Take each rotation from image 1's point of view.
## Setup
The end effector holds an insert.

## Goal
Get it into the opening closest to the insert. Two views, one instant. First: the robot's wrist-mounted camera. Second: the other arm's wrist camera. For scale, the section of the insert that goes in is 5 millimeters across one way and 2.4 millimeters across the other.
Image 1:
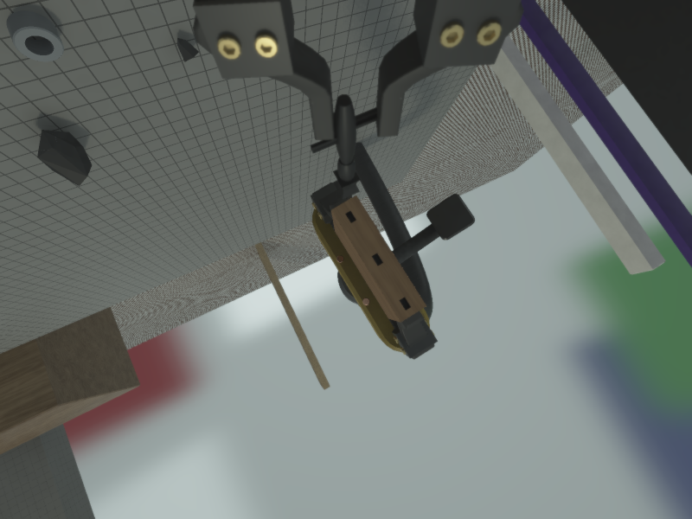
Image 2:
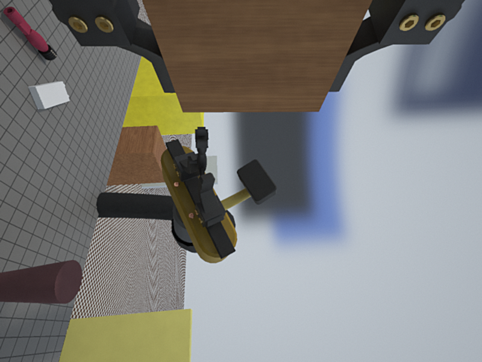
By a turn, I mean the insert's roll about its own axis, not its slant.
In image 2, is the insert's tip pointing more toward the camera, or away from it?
Toward

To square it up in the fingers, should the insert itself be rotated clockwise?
Yes

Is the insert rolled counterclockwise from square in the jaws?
Yes
